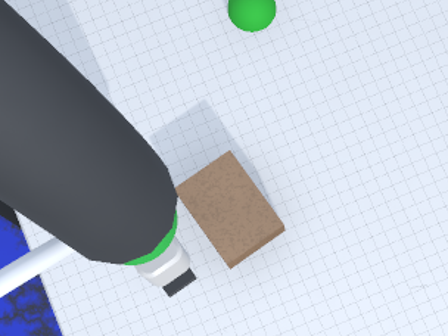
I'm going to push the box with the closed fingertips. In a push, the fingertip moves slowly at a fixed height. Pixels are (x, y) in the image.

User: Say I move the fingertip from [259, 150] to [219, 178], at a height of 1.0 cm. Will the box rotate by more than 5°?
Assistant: Yes
